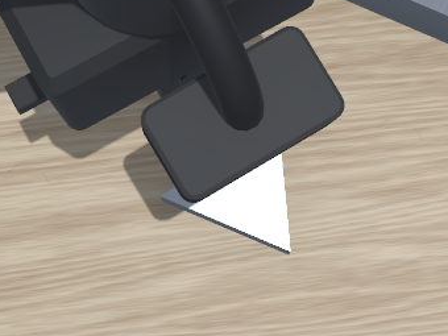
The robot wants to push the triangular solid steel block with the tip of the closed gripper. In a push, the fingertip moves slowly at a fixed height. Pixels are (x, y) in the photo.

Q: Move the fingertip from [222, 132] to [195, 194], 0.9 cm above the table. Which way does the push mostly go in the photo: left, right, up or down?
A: down

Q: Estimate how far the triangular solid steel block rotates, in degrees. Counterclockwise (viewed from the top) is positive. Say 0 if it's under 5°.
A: 16
